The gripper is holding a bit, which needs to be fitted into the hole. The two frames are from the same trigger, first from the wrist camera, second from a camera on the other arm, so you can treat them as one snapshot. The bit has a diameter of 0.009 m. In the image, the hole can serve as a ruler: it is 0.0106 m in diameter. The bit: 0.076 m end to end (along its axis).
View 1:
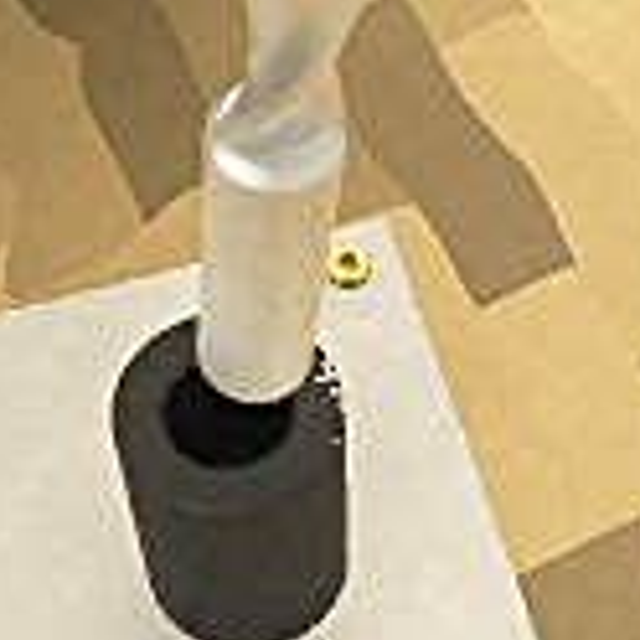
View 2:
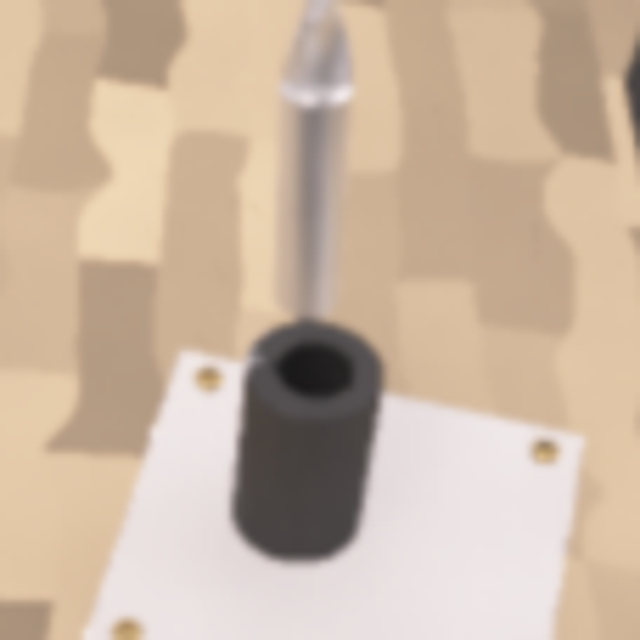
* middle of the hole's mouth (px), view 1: (227, 407)
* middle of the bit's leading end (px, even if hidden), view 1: (254, 354)
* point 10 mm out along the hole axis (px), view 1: (219, 347)
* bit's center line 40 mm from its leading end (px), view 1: (282, 71)
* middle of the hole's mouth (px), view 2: (315, 368)
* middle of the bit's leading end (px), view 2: (306, 302)
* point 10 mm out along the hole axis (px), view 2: (322, 314)
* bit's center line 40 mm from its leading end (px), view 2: (318, 38)
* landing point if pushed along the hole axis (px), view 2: (299, 356)
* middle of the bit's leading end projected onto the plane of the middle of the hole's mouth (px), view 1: (261, 415)
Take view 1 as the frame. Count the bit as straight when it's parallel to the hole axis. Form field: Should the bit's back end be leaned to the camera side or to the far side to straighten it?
The back end should be leaned 5° to the far side.
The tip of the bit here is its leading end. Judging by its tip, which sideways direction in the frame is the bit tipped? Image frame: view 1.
Left
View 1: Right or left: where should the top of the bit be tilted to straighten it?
left
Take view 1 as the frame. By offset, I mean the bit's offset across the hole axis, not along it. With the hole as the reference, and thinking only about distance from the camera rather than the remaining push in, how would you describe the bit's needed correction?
Further from the camera
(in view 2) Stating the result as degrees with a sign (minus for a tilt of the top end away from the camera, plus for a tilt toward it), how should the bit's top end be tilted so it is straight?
+6°
